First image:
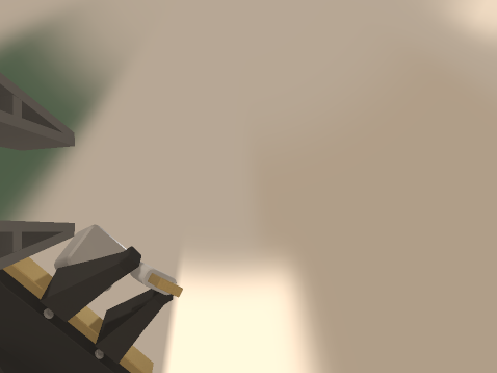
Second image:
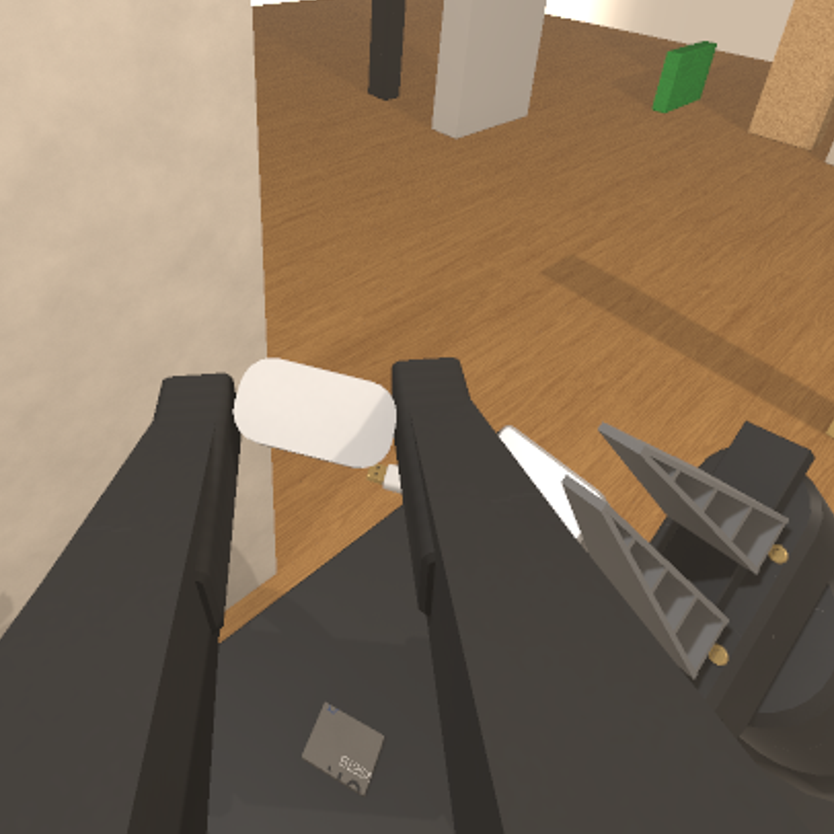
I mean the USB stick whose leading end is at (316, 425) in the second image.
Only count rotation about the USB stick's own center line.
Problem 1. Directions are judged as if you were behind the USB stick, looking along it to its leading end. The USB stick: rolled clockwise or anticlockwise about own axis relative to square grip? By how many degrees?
clockwise, 17.2°
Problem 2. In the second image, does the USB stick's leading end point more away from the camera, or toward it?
away
